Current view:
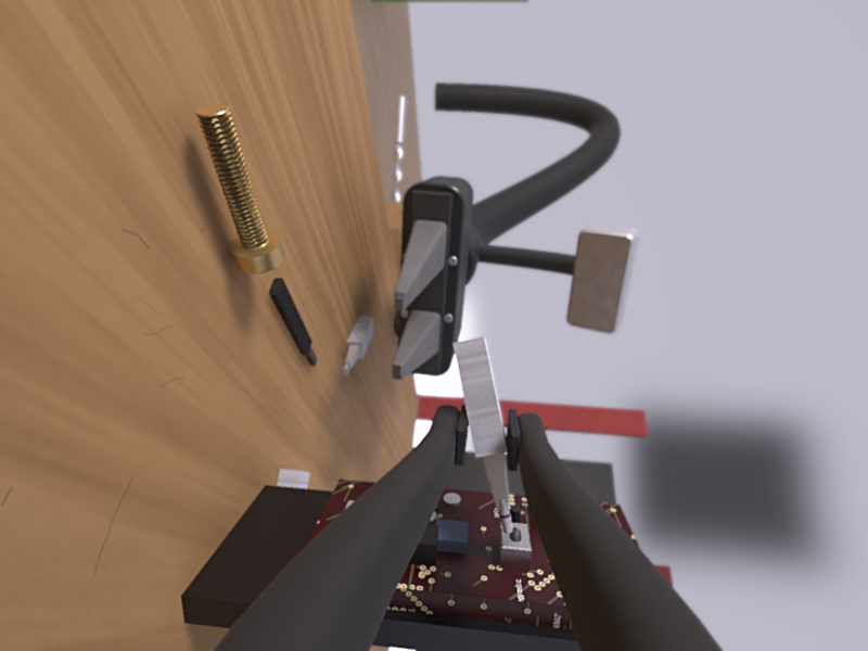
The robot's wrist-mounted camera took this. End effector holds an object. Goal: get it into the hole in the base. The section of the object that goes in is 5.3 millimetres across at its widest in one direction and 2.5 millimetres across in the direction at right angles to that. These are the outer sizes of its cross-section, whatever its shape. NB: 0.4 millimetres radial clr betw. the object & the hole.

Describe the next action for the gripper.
Swing the object's back end 17.1° to the right and 17.3° toward the viewer, pivoting on its tip. Twist it 2.2° anticlockwise, as seen from its back end. Shift the object 2 mm to the right and 2 mm away from the viewer. Then push it straight in.
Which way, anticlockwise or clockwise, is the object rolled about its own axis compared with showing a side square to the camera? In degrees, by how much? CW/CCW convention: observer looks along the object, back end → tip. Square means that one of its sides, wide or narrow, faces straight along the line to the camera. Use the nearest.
4.2° clockwise
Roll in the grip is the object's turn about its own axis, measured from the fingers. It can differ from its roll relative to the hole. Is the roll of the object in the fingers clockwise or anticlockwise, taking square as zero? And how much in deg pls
2.7° clockwise
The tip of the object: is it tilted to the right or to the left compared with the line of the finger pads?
right
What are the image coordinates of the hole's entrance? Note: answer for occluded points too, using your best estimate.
(515, 534)
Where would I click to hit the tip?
(508, 529)
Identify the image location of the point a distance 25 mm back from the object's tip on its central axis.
(489, 439)
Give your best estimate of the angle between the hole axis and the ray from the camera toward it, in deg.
51.7
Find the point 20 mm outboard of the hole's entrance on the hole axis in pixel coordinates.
(521, 471)
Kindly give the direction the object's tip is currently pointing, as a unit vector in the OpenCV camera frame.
[0.19, 0.98, -0.09]
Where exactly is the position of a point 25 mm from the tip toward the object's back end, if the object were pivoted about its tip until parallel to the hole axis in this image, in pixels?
(515, 448)
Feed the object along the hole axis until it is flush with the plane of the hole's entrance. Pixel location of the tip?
(507, 538)
